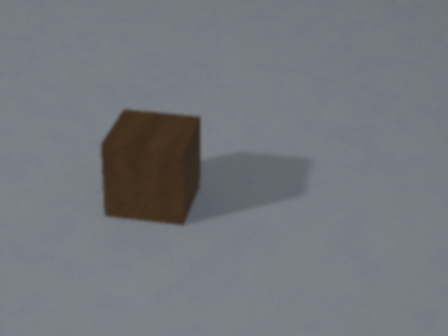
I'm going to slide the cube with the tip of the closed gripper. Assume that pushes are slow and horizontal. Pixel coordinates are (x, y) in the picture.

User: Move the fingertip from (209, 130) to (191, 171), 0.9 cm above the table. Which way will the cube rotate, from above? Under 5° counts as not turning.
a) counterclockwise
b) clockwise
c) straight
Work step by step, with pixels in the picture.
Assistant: In the picture, it goes mostly down.
The center of mass is at (153, 166). Projected to the push's height, it's at (153, 172).
The push's line passes right of the center of mass.
Pushing down, right of the center of mass, turns it clockwise.
Answer: b
